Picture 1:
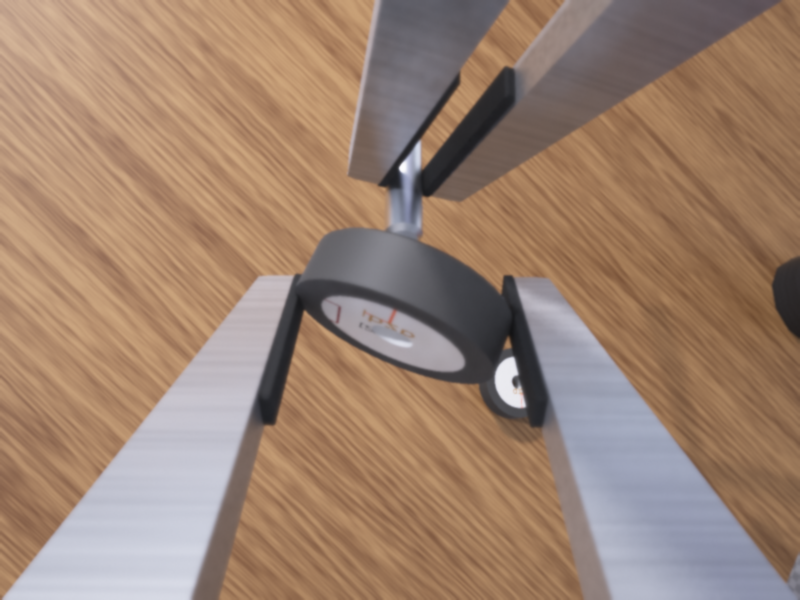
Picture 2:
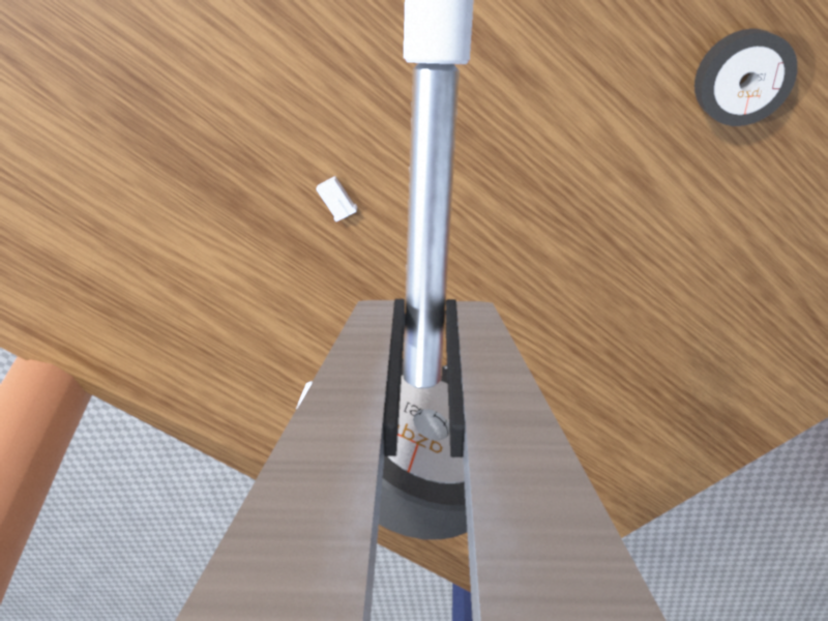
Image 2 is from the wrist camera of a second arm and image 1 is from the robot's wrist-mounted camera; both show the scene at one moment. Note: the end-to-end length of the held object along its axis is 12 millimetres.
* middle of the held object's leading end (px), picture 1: (414, 286)
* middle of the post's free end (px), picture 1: (403, 238)
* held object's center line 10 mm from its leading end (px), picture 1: (395, 328)
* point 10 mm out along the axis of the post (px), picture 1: (403, 278)
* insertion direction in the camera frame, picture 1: [0.01, -0.88, 0.48]
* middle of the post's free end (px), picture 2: (422, 381)
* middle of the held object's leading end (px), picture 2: (431, 424)
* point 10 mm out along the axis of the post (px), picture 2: (420, 420)
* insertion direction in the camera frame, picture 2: [0.03, -0.92, -0.39]
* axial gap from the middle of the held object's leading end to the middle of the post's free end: 11.1 mm
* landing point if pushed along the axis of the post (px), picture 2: (433, 381)
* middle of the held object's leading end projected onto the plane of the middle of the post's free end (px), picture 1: (414, 242)
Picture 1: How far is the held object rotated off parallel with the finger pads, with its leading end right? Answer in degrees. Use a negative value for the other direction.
22
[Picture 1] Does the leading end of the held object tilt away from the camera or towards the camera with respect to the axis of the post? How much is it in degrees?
7° towards
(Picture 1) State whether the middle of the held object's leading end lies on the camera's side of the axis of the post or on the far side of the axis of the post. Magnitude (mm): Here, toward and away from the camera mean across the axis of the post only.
1.4 mm to the far side
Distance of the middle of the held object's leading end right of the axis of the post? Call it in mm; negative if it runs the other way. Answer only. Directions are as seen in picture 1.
2.3
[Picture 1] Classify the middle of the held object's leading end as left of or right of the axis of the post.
right
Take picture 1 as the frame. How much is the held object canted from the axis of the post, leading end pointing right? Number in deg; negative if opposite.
22
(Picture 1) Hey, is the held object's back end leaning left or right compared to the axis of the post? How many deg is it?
22° left
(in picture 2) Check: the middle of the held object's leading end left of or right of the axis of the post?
right
